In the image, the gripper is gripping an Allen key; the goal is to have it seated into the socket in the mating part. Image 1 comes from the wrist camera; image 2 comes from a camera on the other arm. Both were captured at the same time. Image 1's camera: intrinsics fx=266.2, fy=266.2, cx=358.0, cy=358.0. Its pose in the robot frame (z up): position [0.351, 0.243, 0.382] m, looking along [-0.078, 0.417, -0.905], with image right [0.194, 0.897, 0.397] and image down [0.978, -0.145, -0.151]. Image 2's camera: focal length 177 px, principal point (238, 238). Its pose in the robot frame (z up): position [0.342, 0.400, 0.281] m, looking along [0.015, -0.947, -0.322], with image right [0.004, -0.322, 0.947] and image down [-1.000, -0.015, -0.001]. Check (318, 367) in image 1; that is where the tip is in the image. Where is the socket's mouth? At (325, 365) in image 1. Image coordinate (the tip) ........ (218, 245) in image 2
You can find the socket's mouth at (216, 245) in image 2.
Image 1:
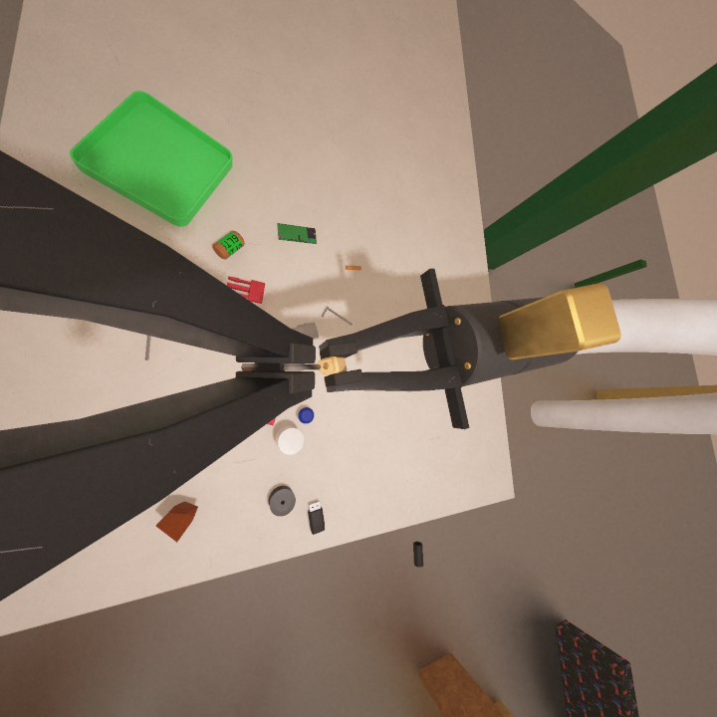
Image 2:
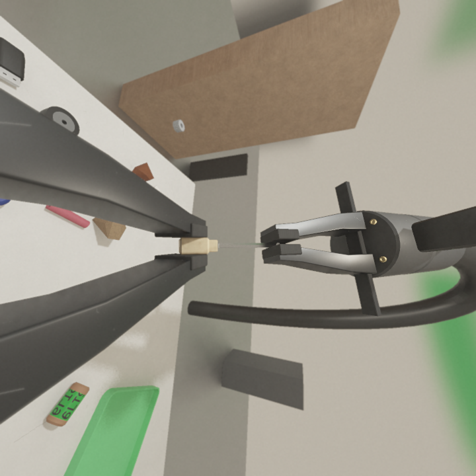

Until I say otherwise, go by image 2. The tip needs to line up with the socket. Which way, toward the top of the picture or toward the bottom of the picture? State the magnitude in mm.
0.1 mm down

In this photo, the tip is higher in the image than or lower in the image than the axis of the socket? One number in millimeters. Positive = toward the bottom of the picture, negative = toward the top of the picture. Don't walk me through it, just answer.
-0.1

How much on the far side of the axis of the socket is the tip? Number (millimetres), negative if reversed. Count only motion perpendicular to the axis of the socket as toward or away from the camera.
+3.3

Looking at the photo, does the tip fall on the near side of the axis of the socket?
No

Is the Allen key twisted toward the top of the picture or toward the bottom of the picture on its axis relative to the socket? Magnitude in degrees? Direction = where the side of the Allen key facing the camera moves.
Hard to tell from this view: somewhere between 45° up and 6° up. A closer look or another angle would help.

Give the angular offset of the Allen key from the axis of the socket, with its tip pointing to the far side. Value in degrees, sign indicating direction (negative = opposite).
+3
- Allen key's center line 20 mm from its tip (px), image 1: (304, 366)
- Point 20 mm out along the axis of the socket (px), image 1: (310, 366)
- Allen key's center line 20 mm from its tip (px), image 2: (245, 245)
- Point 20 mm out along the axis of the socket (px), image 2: (243, 245)
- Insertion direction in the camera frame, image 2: [-0.93, -0.01, -0.37]
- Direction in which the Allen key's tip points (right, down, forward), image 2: [-0.95, -0.01, -0.31]
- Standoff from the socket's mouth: 2.7 mm
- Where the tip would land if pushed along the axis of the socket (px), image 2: (214, 245)
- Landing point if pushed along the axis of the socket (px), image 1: (320, 367)

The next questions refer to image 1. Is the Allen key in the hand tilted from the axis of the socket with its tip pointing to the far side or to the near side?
Far side

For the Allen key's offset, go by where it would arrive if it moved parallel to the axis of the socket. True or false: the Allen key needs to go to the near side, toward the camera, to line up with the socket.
True

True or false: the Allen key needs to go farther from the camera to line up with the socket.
False
